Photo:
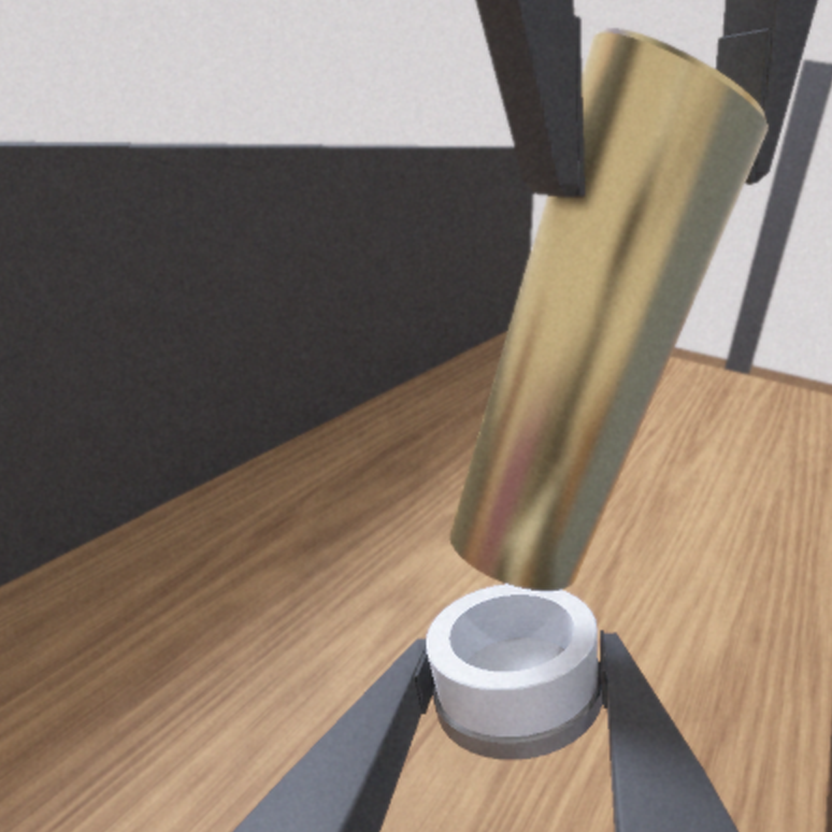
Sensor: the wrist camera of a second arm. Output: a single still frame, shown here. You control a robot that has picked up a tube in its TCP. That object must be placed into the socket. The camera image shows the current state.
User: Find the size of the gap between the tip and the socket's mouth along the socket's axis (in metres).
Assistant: 0.0226 m
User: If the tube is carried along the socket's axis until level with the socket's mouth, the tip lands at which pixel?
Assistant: (523, 628)
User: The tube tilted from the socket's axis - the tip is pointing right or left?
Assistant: left
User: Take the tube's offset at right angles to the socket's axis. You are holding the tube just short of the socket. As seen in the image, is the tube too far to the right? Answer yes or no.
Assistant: Yes
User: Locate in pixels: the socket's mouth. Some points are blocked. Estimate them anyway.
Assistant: (512, 630)
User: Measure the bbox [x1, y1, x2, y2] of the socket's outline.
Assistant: [449, 594, 573, 672]
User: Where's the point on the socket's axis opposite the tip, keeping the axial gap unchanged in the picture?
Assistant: (502, 555)
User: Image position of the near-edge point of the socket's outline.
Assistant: (516, 671)
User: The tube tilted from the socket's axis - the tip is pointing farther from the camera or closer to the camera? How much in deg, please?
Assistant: closer, 2 degrees
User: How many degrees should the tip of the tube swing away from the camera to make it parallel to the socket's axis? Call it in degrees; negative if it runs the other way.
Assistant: +2
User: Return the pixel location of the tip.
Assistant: (515, 553)
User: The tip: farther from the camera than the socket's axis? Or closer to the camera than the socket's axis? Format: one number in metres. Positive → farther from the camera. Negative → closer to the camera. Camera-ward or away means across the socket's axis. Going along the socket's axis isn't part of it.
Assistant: +0.0001
